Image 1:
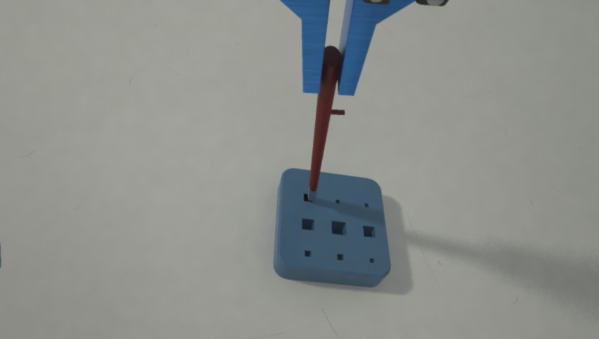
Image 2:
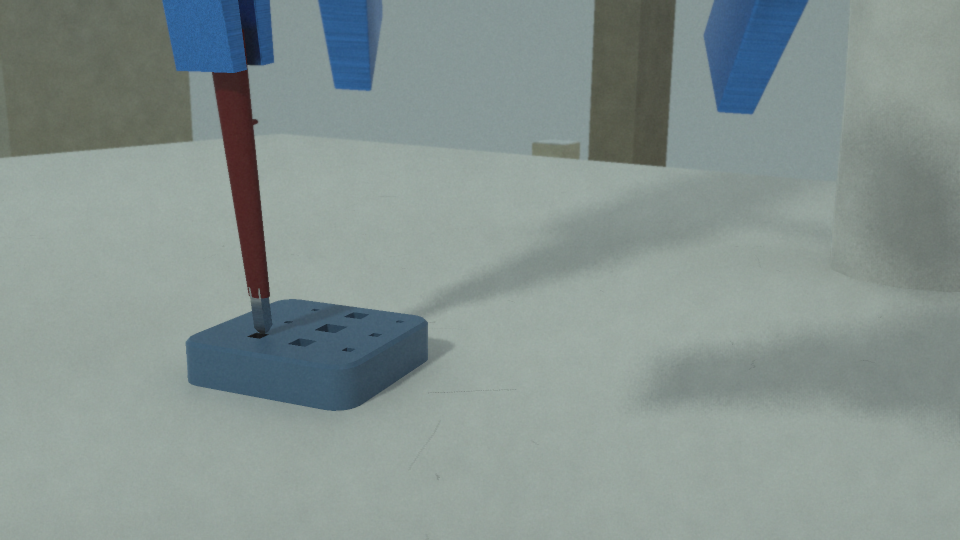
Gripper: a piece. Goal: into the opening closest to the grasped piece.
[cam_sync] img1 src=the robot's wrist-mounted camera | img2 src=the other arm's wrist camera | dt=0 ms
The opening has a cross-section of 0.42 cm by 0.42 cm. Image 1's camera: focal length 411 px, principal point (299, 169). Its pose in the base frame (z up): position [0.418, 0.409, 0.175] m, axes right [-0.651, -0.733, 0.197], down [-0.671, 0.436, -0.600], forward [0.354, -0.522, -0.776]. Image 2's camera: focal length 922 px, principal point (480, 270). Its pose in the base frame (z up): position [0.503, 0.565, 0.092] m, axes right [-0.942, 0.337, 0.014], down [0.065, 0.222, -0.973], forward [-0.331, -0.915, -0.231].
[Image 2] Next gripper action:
Swing the piece's rear end 5° to the right and 7° further from the camera, pivoting on its tip. Shift the piece 2 mm to the left. Then slide it straight in.
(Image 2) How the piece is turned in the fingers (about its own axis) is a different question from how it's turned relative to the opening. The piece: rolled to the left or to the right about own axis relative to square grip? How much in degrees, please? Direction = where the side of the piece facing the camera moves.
Unclear from this view: probably between 15° left and 21° right. I'd look again from closer, or from another side.
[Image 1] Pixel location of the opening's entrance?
(308, 197)
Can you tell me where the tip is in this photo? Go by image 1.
(311, 199)
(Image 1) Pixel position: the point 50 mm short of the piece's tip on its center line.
(321, 128)
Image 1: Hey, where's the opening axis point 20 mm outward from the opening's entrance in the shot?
(317, 173)
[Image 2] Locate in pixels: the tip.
(264, 332)
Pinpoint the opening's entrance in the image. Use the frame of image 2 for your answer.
(258, 335)
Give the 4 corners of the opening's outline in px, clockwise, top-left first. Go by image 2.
(247, 336), (256, 332), (268, 334), (259, 338)
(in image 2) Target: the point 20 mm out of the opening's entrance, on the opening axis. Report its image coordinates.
(255, 267)
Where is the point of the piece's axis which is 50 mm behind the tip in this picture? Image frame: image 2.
(241, 161)
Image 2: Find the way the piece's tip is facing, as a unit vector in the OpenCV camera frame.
[0.04, 0.93, 0.36]
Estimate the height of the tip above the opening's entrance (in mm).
1 mm
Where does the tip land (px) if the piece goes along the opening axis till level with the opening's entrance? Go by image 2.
(264, 334)
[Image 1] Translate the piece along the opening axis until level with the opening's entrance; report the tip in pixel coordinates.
(311, 200)
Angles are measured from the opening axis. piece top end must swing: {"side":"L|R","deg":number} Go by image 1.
{"side":"R","deg":8}
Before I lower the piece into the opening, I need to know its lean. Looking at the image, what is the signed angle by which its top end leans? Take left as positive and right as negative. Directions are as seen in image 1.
8°
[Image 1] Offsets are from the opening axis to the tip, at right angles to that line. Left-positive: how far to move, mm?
2 mm
